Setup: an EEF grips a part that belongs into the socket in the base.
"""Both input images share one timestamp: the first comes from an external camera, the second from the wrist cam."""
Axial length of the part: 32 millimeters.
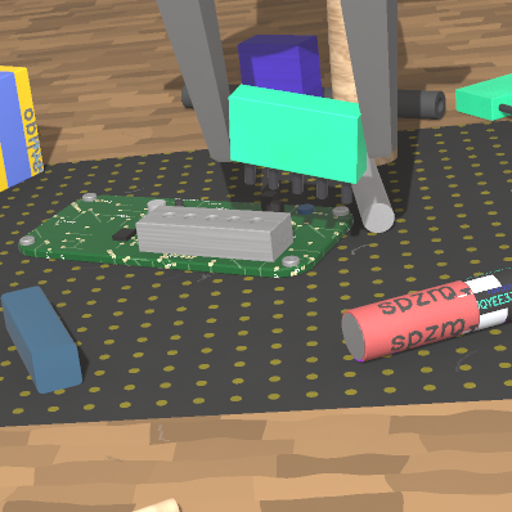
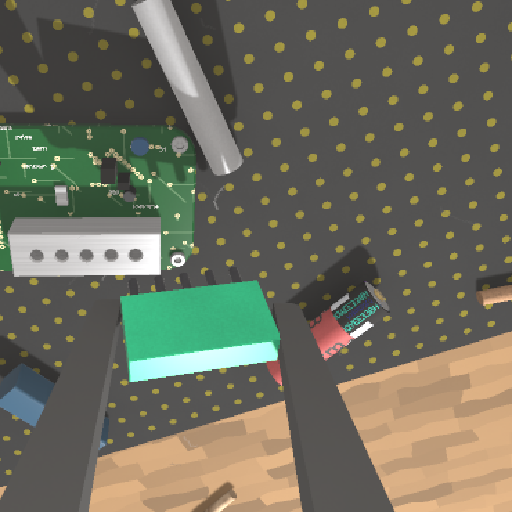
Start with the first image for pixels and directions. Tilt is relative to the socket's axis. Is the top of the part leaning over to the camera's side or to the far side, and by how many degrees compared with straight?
To the camera's side, 11.4 degrees.
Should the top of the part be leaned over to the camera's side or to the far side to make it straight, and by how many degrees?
To the far side, 11.4 degrees.
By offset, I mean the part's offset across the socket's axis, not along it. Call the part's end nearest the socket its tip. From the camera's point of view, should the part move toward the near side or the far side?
Toward the far side.
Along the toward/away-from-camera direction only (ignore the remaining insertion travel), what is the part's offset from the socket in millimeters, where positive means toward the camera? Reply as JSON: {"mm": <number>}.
{"mm": 14.6}
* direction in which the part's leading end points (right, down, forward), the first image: [0.09, 0.85, 0.52]
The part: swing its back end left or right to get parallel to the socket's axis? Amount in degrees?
left, 4.3°
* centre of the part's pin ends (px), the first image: [297, 191]
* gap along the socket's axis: 10.8 mm
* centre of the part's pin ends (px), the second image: [183, 276]
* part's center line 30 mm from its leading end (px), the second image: [204, 354]
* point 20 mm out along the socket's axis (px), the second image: [77, 294]
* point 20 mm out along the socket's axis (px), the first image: [204, 160]
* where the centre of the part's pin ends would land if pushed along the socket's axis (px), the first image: [300, 223]
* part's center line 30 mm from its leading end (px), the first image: [297, 106]
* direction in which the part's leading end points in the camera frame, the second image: [-0.21, -0.56, 0.80]
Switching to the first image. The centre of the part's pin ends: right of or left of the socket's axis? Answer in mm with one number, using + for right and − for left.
28.0
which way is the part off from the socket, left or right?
right
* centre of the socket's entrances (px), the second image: [86, 255]
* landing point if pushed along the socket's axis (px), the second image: [182, 256]
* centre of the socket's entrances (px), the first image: [211, 217]
